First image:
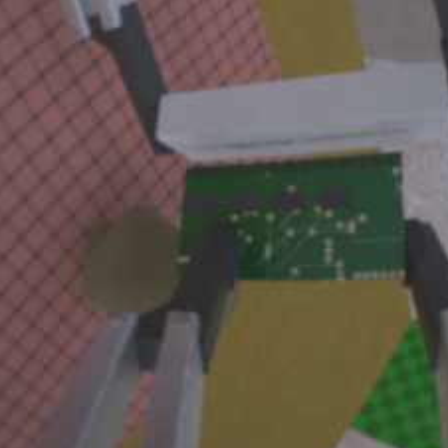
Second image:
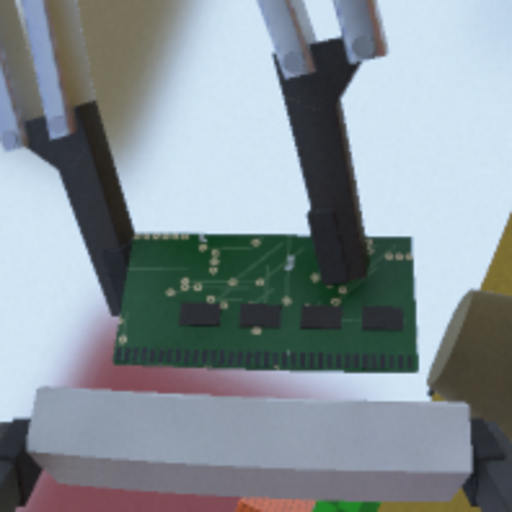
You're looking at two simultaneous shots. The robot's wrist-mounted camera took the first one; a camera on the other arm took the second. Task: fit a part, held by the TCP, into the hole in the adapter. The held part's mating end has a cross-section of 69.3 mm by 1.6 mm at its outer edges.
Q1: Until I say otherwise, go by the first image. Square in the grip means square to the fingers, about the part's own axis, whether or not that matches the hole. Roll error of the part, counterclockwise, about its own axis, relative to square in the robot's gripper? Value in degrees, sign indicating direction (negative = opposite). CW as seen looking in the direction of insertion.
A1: 16.5
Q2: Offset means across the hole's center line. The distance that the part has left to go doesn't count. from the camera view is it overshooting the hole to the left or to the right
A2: to the left
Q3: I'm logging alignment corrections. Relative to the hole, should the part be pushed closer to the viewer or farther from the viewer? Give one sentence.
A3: It should be pushed farther from the viewer.
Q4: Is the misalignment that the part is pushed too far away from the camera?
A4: No
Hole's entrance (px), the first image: (293, 141)
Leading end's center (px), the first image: (287, 160)
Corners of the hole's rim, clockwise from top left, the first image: (194, 148), (402, 129), (404, 133), (198, 151)
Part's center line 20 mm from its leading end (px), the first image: (285, 225)
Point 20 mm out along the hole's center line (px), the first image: (292, 203)
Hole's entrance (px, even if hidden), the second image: (265, 415)
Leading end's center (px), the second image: (263, 369)
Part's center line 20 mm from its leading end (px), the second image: (268, 292)
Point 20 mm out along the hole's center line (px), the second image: (269, 337)
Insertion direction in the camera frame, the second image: [-0.07, 0.85, -0.52]
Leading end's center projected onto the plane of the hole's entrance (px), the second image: (261, 404)
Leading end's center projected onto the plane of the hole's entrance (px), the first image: (288, 134)
